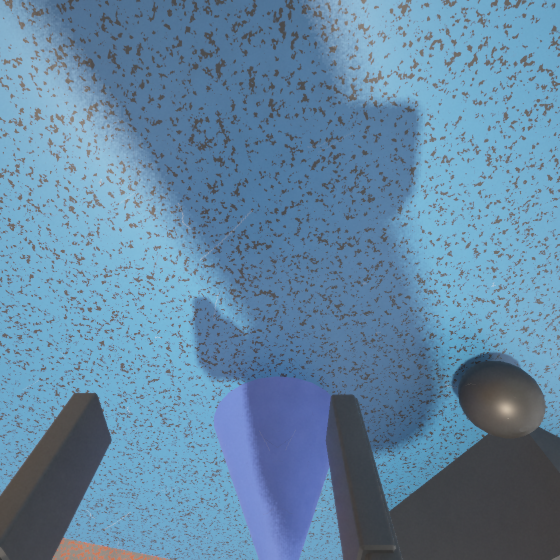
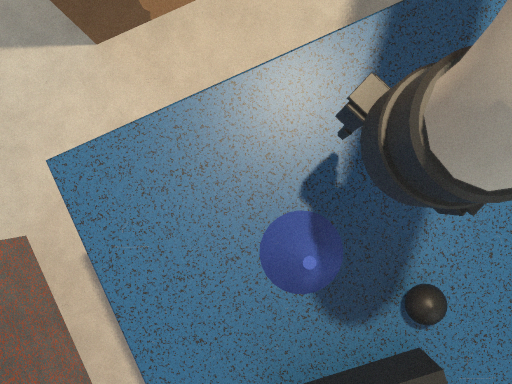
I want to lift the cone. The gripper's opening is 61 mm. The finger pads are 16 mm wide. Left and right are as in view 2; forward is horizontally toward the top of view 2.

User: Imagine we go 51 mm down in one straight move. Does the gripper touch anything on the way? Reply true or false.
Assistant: false
